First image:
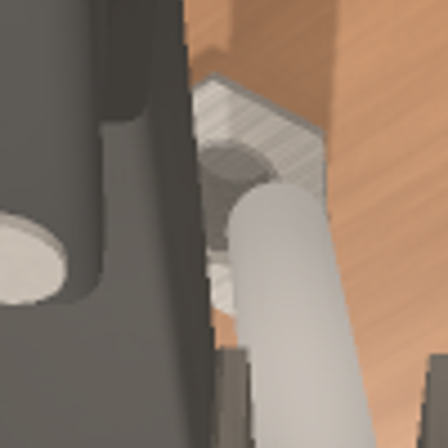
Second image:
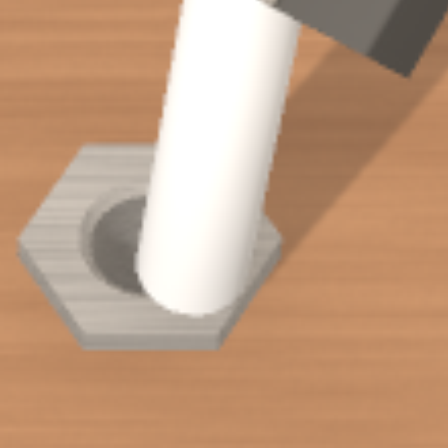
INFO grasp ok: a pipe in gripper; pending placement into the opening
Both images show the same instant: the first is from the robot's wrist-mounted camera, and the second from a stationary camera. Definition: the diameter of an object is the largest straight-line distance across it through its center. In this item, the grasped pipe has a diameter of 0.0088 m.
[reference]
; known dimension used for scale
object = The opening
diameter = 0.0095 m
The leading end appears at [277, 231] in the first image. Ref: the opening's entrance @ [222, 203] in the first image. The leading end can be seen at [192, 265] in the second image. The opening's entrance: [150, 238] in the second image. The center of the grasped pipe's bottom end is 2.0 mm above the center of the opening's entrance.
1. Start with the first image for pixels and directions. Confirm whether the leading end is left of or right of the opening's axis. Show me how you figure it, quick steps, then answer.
Leading end at [277, 231], opening at [222, 203]
Gap along the axis ≈ 2.0 mm
Pushed straight in, it lands at [279, 223]
Its miss has a component of 59.0 px right
Scale that way ≈ 11.45 px/mm
Offset = 59.0 / 11.45 = 5.2 mm
Final answer: Right
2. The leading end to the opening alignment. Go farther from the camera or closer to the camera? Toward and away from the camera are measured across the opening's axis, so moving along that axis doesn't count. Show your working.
The first image: leading end at [277, 231], opening at [222, 203]
The second image: leading end at [192, 265], opening at [150, 238]
Let g be the gap along the axis, d the offset away from the first image's camera, and s the offset to the right in the first image
s ≈ 5.1 mm
In the first image it looks 1.2 mm out along the axis: 0.35 g + 0.93 d - 0.05 s = 1.2
In the second image it looks -2.1 mm out along the axis: 0.57 g - 0.62 d - 0.54 s = -2.1
Solving: g = 2.0 mm, d = 0.8 mm
Final answer: Closer
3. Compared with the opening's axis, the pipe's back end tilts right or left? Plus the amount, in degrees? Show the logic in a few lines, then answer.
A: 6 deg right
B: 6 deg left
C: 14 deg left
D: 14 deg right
Leading end at [277, 231]
30 mm back along its center line: [303, 393]
If it were straight, that would be at [259, 386]
The difference has a component of 44.8 px right
At about 13.8 px/mm, that's 44.8 / 13.8 = 3.2 mm
Its back end leans asin(3.2 / 30) = 6° that way, so its leading end points left
Final answer: A
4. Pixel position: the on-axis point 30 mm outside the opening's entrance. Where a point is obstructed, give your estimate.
[192, 352]
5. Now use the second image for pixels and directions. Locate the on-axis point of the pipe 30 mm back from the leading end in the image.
[232, 61]
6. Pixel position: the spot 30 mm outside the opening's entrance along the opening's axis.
[156, 8]
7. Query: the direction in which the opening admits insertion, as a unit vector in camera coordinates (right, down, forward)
[-0.03, 0.64, 0.77]
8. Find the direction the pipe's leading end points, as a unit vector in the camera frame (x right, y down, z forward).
[-0.11, 0.58, 0.81]
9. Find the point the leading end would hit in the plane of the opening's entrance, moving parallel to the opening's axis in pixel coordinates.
[191, 280]
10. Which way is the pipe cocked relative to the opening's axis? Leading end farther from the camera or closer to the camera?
Farther
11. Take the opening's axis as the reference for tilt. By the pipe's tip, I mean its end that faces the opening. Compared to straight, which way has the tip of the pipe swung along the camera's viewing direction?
Away from the camera
